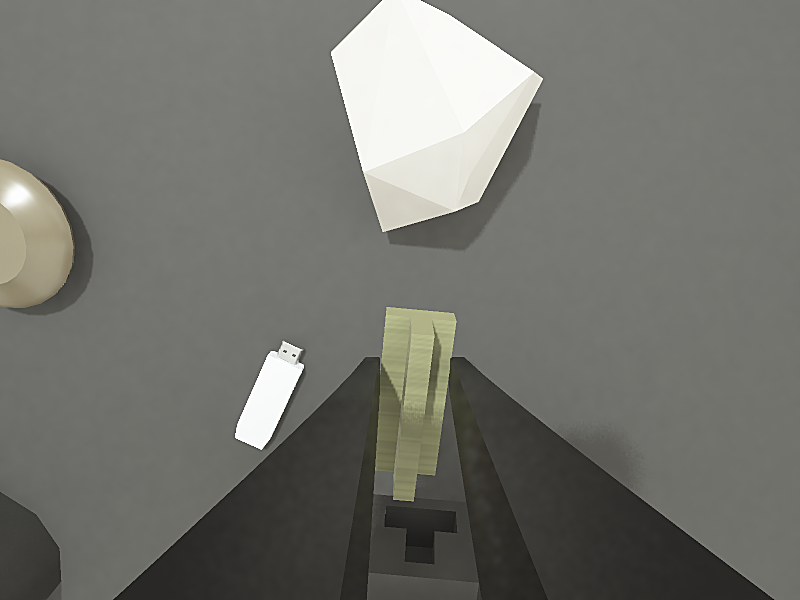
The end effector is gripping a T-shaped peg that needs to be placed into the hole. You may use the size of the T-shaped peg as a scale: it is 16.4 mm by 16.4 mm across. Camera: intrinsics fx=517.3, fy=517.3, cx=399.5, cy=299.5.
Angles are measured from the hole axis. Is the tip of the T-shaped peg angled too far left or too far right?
Too far left
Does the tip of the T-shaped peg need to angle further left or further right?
Further right
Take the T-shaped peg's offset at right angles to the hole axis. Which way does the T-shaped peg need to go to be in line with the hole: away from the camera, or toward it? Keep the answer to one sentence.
It needs to go toward the camera.
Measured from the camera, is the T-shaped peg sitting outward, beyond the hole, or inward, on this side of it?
Outward
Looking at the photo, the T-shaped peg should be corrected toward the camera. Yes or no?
Yes
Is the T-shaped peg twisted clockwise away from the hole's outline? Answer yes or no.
No
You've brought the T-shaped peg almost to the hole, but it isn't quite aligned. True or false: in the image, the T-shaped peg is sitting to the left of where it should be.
True
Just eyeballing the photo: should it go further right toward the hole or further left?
It should go further right.
